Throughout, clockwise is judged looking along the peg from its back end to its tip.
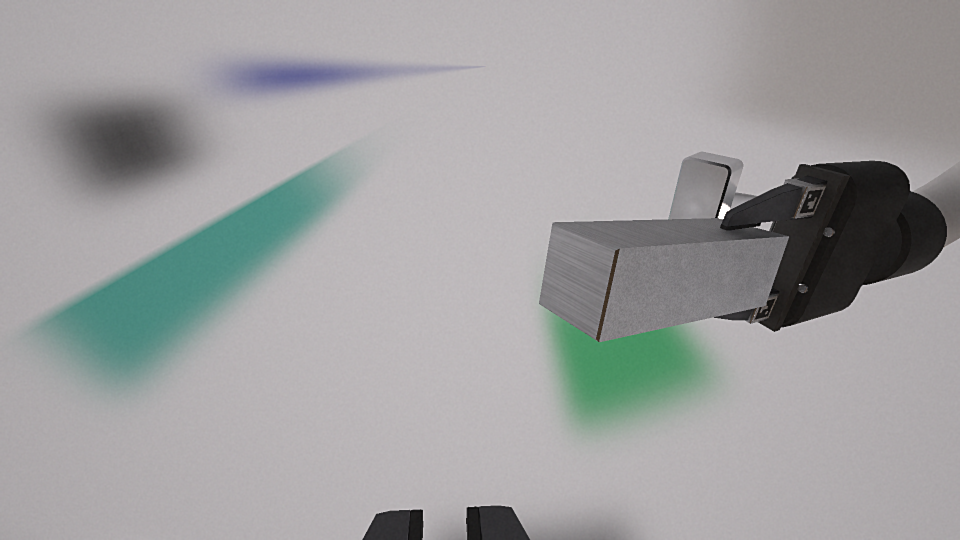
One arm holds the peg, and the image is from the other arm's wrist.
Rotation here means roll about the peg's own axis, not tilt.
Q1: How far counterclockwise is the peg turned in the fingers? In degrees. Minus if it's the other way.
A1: -6
